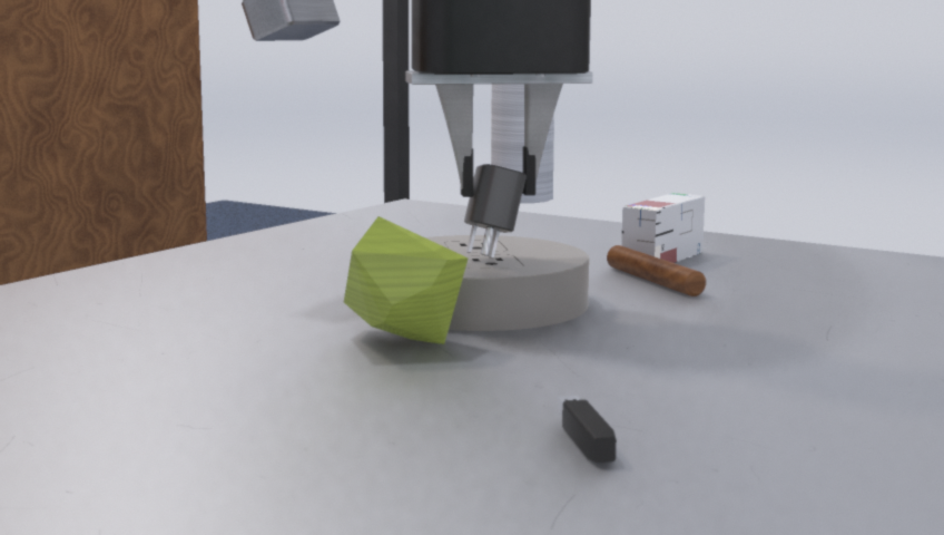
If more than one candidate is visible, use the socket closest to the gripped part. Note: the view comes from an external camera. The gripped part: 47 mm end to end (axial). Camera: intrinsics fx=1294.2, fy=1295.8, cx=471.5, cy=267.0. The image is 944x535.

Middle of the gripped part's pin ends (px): [481, 255]
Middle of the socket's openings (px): [489, 261]
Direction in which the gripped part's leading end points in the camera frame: [-0.22, 0.97, -0.04]
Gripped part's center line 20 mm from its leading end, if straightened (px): [482, 218]
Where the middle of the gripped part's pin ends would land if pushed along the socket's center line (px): [481, 261]

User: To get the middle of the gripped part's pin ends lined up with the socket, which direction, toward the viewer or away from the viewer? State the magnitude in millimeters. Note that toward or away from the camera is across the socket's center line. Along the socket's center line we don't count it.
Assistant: Unclear from this view: somewhere between 7 mm toward and 5 mm away. A closer look or another angle would help.

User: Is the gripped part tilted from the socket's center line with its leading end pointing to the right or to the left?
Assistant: Left

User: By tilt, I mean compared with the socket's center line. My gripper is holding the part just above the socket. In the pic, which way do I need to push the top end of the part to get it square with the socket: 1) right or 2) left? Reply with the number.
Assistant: 2

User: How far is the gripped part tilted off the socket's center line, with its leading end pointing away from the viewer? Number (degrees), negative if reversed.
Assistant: -14.4

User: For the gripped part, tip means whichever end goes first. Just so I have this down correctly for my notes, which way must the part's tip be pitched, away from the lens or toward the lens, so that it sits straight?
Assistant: Away

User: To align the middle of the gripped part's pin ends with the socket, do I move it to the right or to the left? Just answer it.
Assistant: Right

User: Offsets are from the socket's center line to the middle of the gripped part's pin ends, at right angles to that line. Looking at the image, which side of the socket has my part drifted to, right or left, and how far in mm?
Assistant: Left, 4 mm
